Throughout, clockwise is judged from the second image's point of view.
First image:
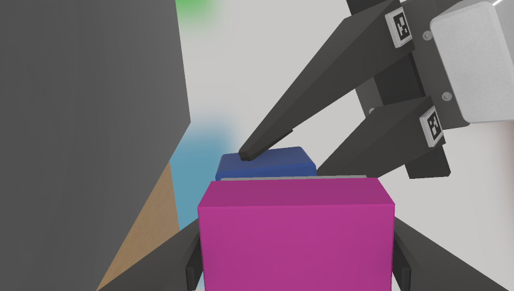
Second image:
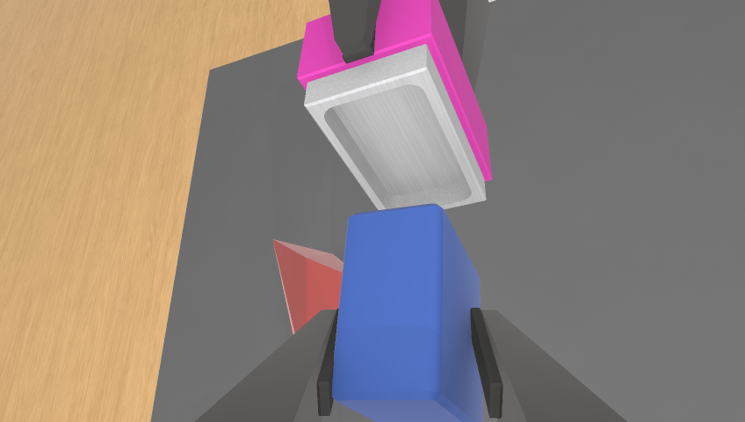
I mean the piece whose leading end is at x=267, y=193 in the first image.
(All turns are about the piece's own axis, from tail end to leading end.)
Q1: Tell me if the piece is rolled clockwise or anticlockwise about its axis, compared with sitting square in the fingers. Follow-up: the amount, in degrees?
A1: 18° anticlockwise
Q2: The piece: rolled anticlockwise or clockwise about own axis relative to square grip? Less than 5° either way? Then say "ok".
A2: Anticlockwise
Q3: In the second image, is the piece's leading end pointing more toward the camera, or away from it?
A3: Away
